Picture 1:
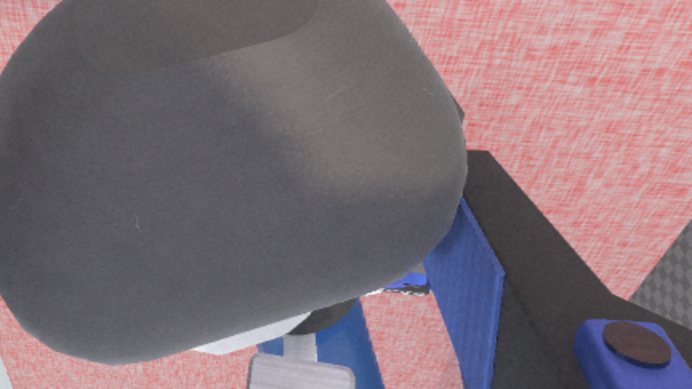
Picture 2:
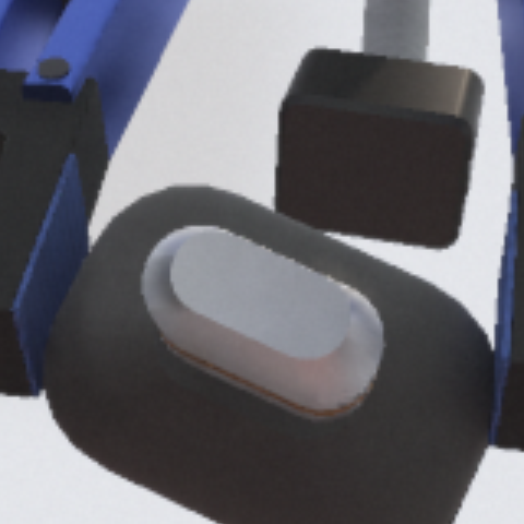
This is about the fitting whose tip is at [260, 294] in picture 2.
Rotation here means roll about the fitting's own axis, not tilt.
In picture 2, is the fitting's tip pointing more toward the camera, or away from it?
toward

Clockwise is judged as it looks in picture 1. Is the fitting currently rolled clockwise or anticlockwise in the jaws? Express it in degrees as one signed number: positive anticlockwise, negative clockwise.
19

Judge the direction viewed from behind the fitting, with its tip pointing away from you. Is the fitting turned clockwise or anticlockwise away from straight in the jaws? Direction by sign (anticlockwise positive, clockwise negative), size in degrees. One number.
19

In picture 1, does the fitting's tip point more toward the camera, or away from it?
away
